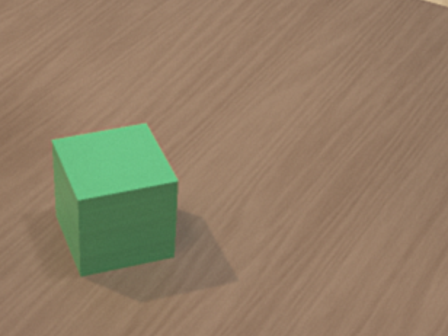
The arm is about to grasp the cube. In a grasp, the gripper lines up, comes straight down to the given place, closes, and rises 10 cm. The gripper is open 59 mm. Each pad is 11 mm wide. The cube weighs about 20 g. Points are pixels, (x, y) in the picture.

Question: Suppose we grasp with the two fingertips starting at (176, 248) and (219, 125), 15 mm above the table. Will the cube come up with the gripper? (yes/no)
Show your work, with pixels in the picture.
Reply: Way in: clear.
The fingers overlap it by 13 mm from their tips.
They only catch its edge, so the first finger pushes it aside.
Answer: no
